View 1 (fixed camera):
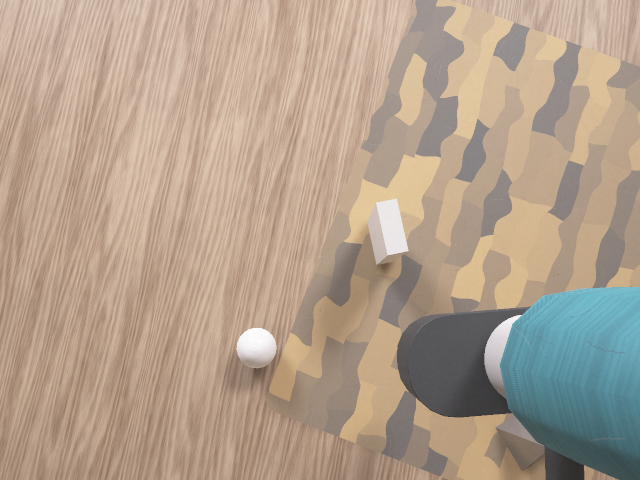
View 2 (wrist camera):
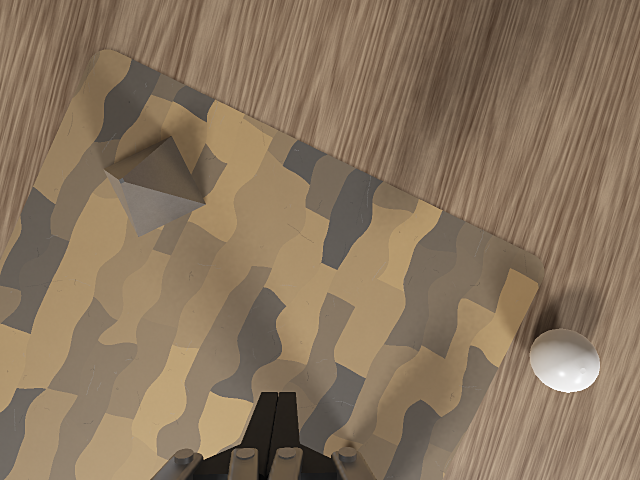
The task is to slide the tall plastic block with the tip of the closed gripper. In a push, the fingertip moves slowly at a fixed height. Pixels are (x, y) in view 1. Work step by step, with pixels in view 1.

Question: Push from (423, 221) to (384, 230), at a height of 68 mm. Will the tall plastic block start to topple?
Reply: Center of mass: (385, 234)
The push is 68 mm up, and the edge of the base is 8 mm past the center of mass.
Tipping takes table friction over about 0.1, and most tables have more.
Answer: Yes
